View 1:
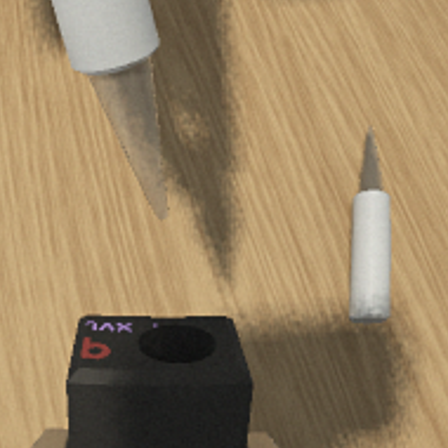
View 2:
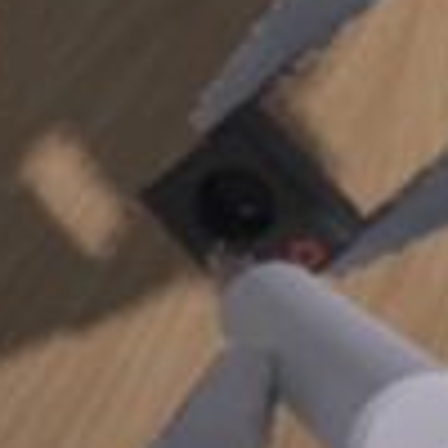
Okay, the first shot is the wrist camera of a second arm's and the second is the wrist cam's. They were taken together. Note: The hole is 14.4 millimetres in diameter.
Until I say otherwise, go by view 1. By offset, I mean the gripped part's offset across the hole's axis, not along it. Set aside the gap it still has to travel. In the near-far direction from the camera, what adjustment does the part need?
Move it nearer the camera.
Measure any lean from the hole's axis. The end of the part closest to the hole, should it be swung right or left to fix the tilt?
It should be swung left.
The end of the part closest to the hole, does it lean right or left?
It leans right.
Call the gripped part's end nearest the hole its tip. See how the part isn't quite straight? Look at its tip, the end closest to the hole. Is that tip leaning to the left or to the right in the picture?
Right
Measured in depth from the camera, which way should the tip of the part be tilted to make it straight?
Toward the camera
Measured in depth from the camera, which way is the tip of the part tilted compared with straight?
Away from the camera
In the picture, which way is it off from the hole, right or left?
left
